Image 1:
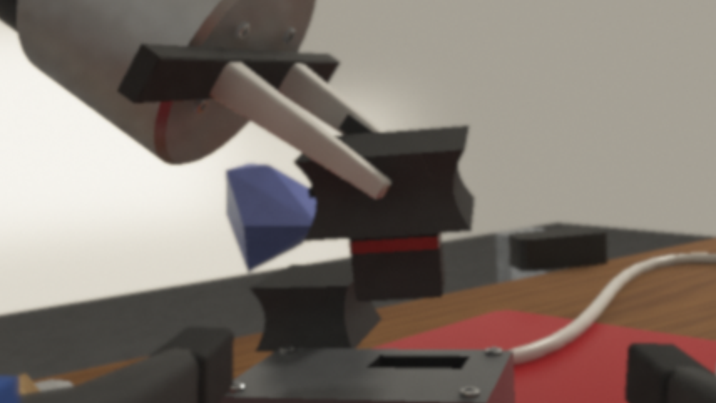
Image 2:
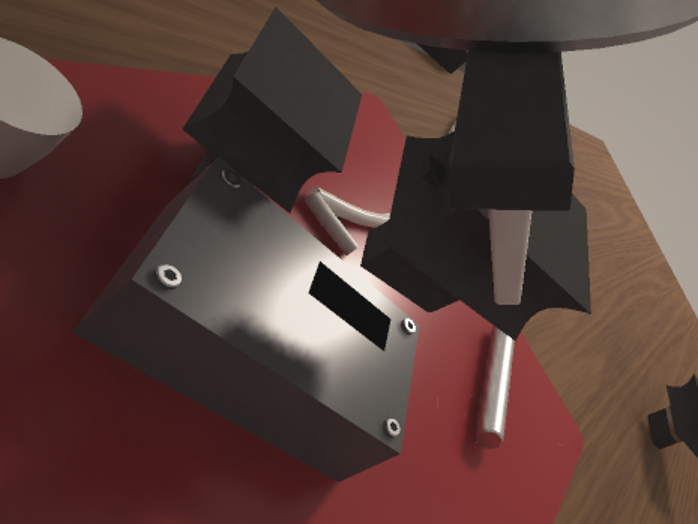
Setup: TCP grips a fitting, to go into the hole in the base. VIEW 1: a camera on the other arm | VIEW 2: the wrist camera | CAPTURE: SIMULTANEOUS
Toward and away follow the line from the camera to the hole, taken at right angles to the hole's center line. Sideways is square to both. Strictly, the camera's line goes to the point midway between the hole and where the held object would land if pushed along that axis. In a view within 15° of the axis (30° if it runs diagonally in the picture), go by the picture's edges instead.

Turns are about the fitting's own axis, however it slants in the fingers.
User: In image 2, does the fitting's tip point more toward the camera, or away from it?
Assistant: Away
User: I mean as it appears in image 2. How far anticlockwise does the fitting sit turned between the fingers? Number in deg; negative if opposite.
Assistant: 8
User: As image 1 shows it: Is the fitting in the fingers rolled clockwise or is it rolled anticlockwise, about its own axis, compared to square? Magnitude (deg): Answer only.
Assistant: Anticlockwise, 8°
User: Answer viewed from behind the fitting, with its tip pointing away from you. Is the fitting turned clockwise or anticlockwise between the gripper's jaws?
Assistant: Anticlockwise
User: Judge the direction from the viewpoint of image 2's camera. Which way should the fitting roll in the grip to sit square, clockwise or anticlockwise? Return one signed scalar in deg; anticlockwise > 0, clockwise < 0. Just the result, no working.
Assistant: -8
